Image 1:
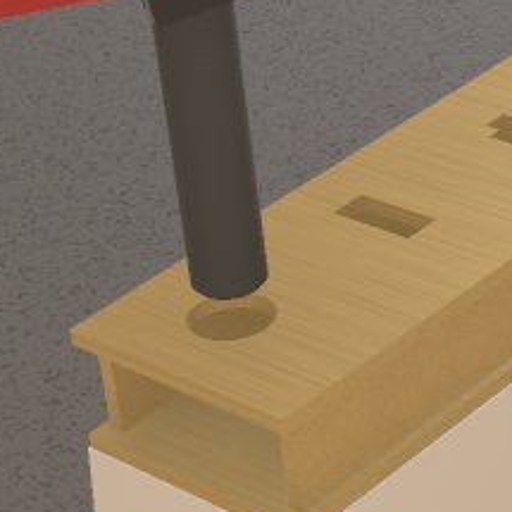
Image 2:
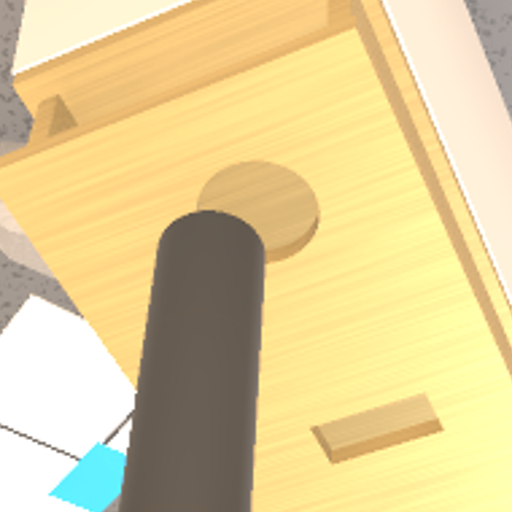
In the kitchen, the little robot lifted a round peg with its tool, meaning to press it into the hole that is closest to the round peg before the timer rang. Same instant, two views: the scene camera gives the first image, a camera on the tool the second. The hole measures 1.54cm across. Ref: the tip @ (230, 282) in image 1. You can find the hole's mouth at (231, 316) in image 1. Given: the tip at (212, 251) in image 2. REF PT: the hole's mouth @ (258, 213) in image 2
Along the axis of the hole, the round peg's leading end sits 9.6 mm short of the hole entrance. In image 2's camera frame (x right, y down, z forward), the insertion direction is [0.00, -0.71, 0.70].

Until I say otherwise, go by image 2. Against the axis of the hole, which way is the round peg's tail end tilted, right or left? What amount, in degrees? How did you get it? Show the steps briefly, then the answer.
Tip at (212, 251)
30 mm back along its center line: (194, 423)
If it were straight, that would be at (194, 423)
The difference has a component of 0.0 px right
At about 9.66 px/mm, that's 0.0 / 9.66 = 0.0 mm
Its tail end leans asin(0.0 / 30) = 0° that way
Answer: 0°
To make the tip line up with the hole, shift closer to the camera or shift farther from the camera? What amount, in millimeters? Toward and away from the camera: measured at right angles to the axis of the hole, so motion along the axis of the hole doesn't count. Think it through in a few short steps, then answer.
Image 2: tip at (212, 251), hole at (258, 213)
Image 1: tip at (230, 282), hole at (231, 316)
Let g be the gap along the axis, d the offset away from image 2's camera, and s the offset to the right in image 2
s ≈ -5.2 mm
In image 2 it looks 4.8 mm out along the axis: 0.57 g + 0.82 d + 0.02 s = 4.8
In image 1 it looks 5.5 mm out along the axis: 0.86 g + 0.11 d + 0.5 s = 5.5
Solving: g = 9.5 mm, d = -0.6 mm
Answer: Farther, 0.6 mm
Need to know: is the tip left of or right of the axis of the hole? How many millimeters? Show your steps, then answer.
Tip at (212, 251), hole at (258, 213)
Gap along the axis ≈ 9.6 mm
Pushed straight in, it lands at (216, 205)
Its miss has a component of 41.9 px left
Scale that way ≈ 8.08 px/mm
Offset = 41.9 / 8.08 = 5.2 mm
Answer: Left, 5.2 mm
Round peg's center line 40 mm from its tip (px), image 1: (199, 59)
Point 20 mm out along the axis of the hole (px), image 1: (217, 211)
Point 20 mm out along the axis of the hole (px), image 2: (251, 314)
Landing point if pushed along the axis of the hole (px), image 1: (236, 331)
